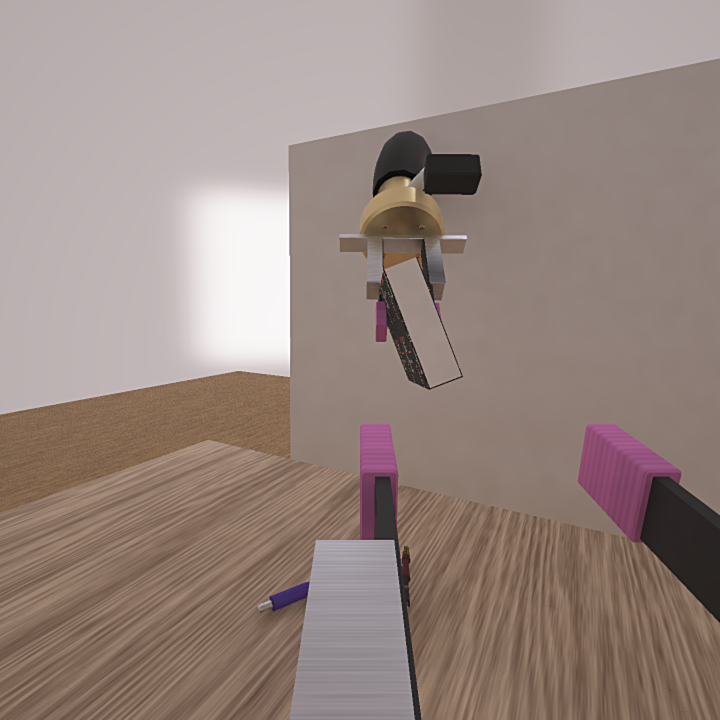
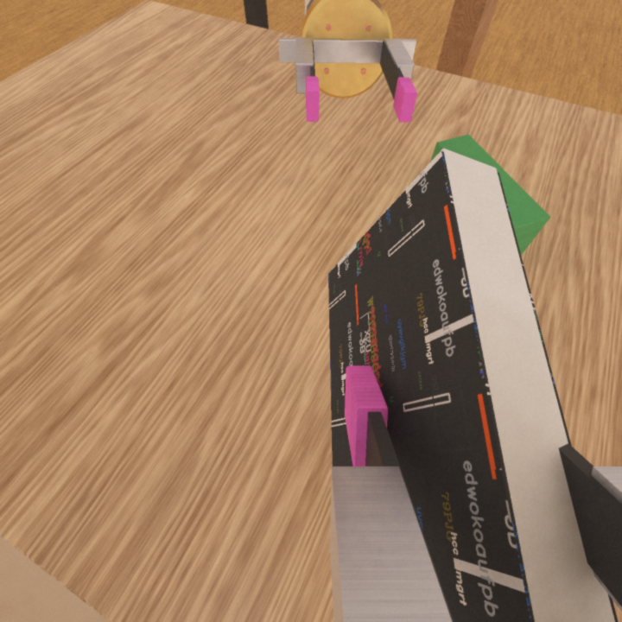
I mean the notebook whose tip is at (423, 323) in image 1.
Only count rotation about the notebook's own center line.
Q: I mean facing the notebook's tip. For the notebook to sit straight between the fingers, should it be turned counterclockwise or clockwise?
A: clockwise

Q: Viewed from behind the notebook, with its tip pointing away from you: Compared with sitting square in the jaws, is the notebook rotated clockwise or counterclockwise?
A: clockwise

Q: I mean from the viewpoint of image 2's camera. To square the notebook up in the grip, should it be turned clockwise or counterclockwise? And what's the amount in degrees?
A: counterclockwise, 22.0°

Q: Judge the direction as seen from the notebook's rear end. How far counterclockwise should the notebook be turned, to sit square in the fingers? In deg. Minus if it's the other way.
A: 22.0

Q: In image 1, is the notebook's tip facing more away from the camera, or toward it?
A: toward
